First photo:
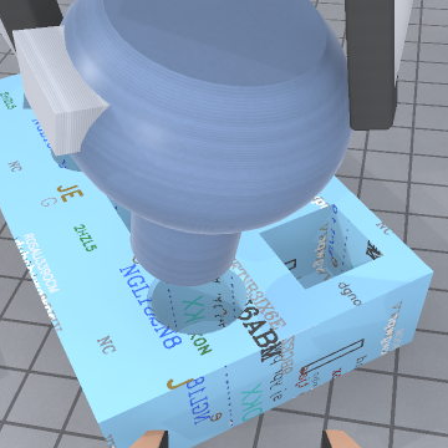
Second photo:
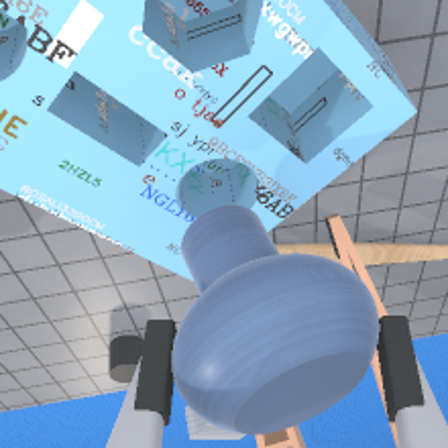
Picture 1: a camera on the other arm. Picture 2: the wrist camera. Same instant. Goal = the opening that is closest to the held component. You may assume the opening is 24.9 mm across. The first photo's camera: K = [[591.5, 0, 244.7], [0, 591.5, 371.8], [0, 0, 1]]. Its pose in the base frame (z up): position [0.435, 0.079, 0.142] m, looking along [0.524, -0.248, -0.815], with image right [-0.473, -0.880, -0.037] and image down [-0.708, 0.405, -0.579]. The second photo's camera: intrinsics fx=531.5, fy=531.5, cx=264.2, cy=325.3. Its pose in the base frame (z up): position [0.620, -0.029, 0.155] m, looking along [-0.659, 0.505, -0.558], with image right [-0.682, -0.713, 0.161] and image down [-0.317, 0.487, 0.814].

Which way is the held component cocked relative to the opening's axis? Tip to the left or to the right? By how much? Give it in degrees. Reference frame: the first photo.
Left, 12°
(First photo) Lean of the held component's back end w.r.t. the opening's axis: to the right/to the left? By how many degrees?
Right, 12°
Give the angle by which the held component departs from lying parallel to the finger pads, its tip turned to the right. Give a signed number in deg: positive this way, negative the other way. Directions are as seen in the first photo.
-23
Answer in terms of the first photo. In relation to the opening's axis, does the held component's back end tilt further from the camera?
No
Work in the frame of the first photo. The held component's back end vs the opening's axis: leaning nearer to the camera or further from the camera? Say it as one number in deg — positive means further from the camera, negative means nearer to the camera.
-8
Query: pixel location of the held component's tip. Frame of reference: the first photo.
(183, 246)
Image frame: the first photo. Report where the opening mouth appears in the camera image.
(198, 294)
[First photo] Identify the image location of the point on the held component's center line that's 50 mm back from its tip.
(214, 42)
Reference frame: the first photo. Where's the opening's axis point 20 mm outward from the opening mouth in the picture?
(190, 234)
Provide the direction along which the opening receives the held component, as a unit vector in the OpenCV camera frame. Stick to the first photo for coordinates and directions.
[0.04, 0.58, 0.81]
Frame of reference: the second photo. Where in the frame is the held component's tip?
(220, 236)
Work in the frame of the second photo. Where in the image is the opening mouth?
(220, 194)
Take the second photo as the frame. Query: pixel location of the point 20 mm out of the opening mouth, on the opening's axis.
(228, 242)
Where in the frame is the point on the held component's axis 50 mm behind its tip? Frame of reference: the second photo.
(293, 379)
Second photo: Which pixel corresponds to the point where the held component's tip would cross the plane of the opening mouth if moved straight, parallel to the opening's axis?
(214, 197)
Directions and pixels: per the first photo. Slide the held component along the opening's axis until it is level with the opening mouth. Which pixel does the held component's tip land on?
(191, 295)
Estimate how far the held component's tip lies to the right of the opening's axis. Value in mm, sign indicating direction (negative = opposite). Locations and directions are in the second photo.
-1.8
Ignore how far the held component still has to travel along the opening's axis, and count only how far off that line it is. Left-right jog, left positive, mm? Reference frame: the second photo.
-1.8 mm
